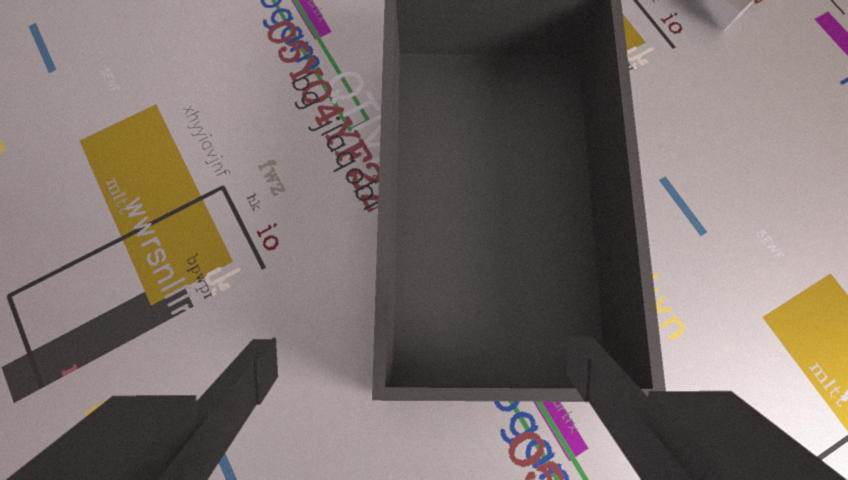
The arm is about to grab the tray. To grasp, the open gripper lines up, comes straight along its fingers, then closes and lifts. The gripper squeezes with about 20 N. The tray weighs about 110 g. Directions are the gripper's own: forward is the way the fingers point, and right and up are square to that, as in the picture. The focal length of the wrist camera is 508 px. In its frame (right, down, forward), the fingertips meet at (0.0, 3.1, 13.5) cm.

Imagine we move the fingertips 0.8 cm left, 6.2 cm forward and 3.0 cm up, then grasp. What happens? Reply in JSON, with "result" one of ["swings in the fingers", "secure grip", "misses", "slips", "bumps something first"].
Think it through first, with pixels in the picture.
Open fingertips: (298, 216) and (503, 215)
Their height above the table: 3.0 cm
Way in: clear.
The fingers overlap it by 1.9 cm from their tips.
Width at the pads: 0.3 cm
Once gripped, the pads press on it head-on.
Weight: about 110 g
Center of mass: (498, 195)
The pads can hold that.
Answer: {"result": "secure grip"}

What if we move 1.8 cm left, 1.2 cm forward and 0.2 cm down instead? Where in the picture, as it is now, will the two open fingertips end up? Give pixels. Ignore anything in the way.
(227, 346) and (492, 344)
